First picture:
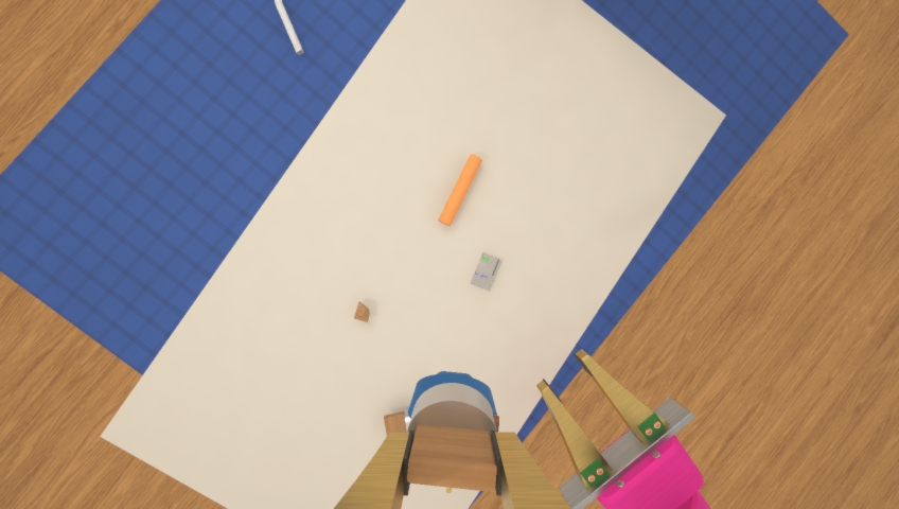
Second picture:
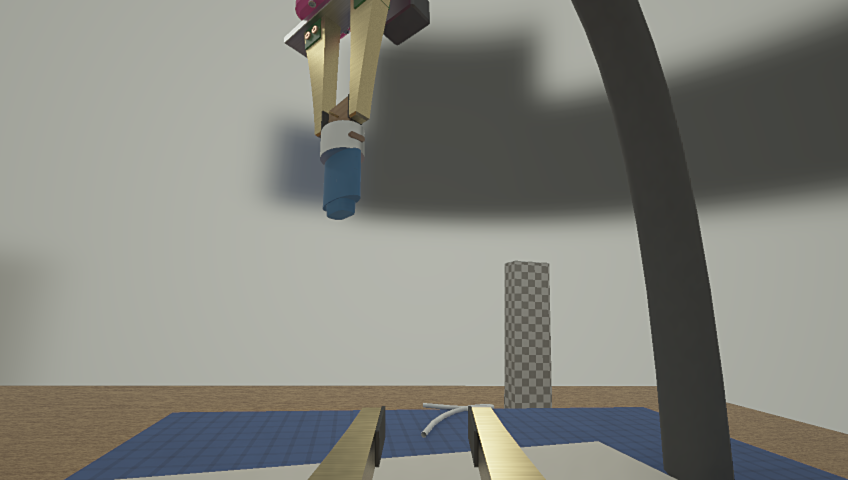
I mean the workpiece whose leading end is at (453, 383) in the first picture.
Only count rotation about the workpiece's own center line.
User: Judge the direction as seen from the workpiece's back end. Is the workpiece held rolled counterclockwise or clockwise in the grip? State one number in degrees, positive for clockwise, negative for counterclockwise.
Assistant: +6
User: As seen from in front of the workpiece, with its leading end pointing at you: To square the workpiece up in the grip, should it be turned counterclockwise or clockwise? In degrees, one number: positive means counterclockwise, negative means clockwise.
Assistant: -6
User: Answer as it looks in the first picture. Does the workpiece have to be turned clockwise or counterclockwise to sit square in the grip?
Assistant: counterclockwise
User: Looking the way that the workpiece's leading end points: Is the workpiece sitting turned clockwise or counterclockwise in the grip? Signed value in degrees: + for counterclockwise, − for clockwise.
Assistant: -6
